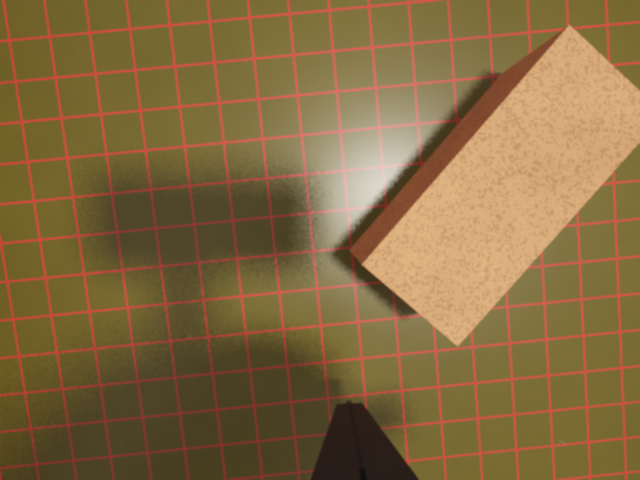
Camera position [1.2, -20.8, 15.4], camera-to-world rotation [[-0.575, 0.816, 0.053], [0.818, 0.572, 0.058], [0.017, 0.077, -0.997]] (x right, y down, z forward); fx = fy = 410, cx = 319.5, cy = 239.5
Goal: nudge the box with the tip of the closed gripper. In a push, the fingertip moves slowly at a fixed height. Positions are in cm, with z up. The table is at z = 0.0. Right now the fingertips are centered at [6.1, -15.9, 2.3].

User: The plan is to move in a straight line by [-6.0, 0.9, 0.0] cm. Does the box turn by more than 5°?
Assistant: Yes.
